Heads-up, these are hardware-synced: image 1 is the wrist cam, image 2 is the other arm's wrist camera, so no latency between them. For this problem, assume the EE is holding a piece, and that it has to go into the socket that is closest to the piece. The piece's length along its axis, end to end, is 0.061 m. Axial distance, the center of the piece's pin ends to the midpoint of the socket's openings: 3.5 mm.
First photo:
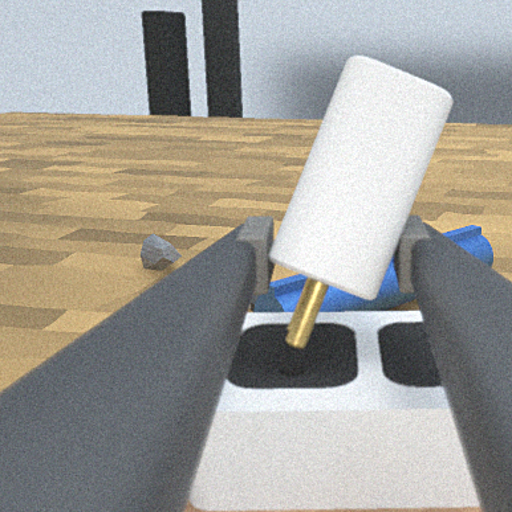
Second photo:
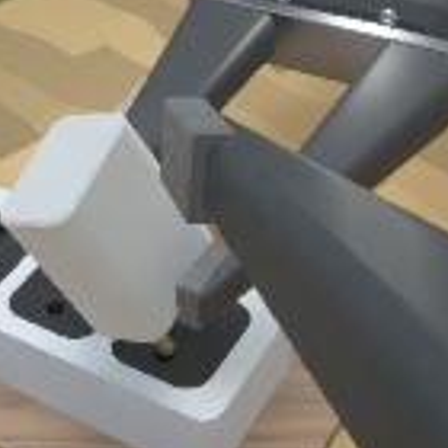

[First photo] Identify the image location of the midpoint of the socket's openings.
[295, 351]
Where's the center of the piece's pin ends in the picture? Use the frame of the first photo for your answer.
[294, 339]
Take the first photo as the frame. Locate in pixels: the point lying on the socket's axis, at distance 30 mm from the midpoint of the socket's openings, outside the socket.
[292, 225]
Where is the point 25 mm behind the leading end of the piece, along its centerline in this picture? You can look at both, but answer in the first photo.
[335, 236]
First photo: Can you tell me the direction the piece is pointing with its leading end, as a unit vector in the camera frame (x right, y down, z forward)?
[-0.37, 0.93, -0.04]
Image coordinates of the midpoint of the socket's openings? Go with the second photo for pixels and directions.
[181, 331]
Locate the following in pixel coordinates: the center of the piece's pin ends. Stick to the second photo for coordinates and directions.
[182, 320]
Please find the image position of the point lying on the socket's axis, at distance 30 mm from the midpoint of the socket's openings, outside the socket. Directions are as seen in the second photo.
[180, 246]
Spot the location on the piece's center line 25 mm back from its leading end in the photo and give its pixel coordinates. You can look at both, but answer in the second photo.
[135, 260]
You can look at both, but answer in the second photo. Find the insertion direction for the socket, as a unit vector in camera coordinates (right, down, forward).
[0.12, 0.81, 0.57]
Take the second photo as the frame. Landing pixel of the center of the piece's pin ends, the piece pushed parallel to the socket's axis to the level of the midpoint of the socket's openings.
[182, 329]
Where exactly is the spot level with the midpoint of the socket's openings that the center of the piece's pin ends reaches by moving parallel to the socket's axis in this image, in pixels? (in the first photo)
[295, 353]
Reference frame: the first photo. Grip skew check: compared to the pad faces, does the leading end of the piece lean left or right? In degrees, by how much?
22° left
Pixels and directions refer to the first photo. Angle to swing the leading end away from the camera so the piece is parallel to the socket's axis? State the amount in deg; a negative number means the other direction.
+16
